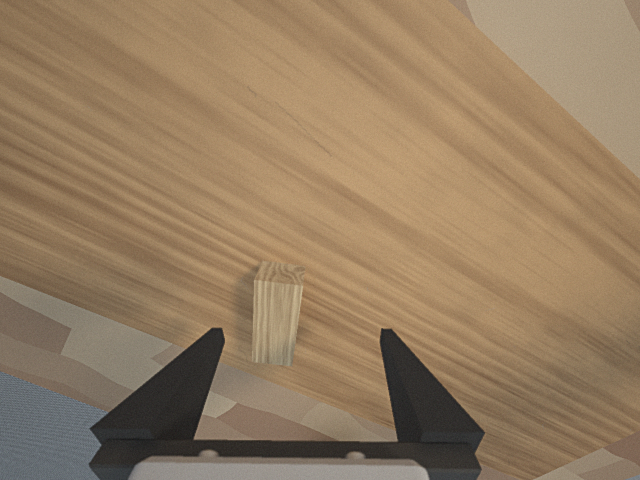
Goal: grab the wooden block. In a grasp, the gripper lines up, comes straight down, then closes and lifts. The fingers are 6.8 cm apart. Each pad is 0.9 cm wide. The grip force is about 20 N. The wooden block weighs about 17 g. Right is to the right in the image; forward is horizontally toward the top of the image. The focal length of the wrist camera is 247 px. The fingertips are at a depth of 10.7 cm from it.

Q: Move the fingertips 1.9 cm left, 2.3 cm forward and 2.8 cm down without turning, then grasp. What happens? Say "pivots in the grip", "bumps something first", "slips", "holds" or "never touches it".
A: never touches it

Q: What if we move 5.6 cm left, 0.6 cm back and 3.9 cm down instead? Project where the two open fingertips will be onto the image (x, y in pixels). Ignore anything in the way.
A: [156, 289] and [270, 289]

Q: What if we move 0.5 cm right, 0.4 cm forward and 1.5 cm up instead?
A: [221, 356] and [404, 357]

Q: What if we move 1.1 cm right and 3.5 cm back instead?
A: [258, 386] and [395, 387]

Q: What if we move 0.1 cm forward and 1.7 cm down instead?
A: [235, 305] and [373, 305]
